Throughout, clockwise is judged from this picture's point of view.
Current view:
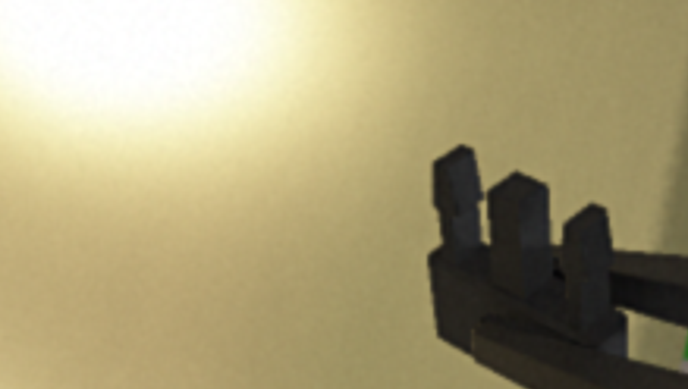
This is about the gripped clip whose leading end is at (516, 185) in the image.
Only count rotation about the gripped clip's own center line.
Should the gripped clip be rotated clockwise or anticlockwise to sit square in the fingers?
anticlockwise

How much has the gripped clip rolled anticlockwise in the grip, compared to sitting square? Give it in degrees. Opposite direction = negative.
-16
